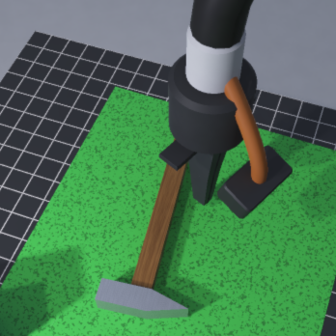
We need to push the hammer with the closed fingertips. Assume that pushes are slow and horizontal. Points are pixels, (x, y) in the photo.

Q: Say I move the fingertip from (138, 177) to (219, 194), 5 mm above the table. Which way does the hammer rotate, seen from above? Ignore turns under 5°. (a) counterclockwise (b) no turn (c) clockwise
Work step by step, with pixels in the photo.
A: In the photo, it goes mostly right.
The center of mass is at (139, 285).
The push's line passes above the center of mass.
Pushing right, above the center of mass, turns it clockwise.
Answer: c
